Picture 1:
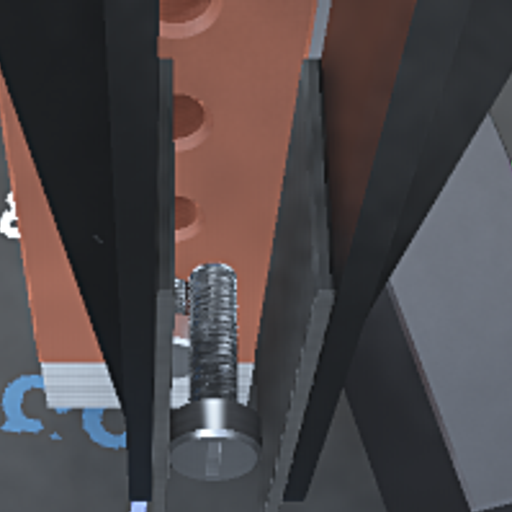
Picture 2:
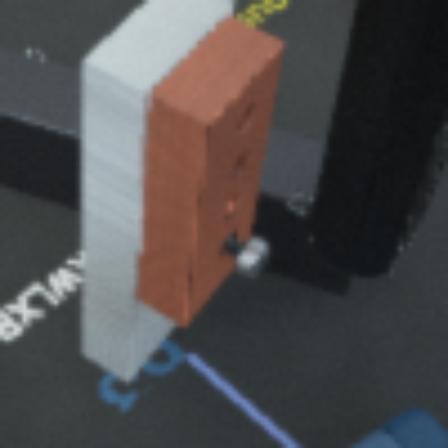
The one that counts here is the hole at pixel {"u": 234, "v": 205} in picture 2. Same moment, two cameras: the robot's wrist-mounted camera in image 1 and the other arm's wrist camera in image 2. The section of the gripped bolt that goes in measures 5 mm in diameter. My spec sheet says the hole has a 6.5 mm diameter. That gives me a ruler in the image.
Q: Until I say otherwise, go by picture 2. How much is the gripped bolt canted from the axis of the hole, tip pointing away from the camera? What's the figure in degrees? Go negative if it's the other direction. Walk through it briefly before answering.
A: If it were straight, the gripped bolt would be seen about 77° from end-on
It's seen about 74° from end-on
Its back end leans 77 - 74 = 3° closer to the camera, so its tip points farther from the camera
So: +3

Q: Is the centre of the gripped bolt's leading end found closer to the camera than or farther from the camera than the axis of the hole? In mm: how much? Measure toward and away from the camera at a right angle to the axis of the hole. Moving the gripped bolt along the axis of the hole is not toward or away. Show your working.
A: Picture 2: tip at (293, 199), hole at (234, 205)
Picture 1: tip at (213, 276), hole at (169, 219)
Let g be the gap along the axis, d the offset away from picture 2's camera, and s the offset downward in picture 2
s ≈ -7.8 mm
In picture 2 it looks 11.1 mm out along the axis: 0.96 g + 0.27 d = 11.1
In picture 1 it looks 4.5 mm across the axis (right is positive): 0.58 d - 0.81 s = 4.5
Solving: g = 12.4 mm, d = -3.1 mm
So: closer, 3.1 mm
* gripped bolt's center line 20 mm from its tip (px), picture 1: (213, 446)
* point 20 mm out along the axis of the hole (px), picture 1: (170, 377)
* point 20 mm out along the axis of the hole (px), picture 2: (308, 247)
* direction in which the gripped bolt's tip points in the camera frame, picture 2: [-0.80, -0.42, 0.42]
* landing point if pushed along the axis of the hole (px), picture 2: (247, 174)
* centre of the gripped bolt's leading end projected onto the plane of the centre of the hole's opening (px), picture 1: (210, 175)

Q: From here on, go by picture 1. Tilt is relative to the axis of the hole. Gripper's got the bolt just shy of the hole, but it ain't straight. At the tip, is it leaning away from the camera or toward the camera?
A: Away
